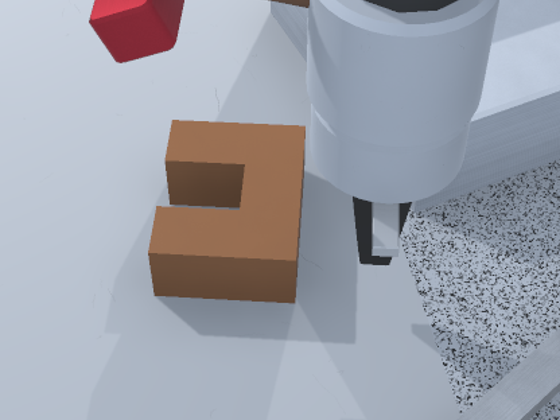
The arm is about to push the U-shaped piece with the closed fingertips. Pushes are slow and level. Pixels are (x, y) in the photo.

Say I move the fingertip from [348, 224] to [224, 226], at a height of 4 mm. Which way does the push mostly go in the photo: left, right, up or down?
left

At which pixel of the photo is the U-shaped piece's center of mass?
[238, 209]

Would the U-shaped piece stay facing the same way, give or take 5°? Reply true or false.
true
